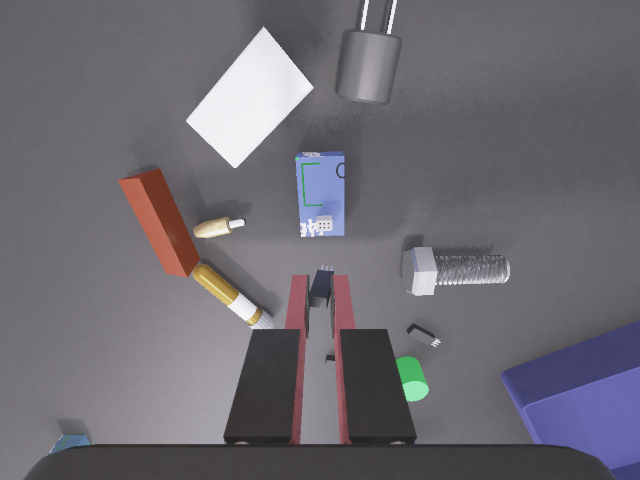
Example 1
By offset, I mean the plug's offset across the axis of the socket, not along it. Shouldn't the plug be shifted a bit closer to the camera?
Yes

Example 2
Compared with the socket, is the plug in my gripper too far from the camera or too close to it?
It's too far from the camera.

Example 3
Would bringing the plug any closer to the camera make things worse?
No

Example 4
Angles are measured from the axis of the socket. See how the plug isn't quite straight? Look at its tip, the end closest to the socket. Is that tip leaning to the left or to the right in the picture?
Right
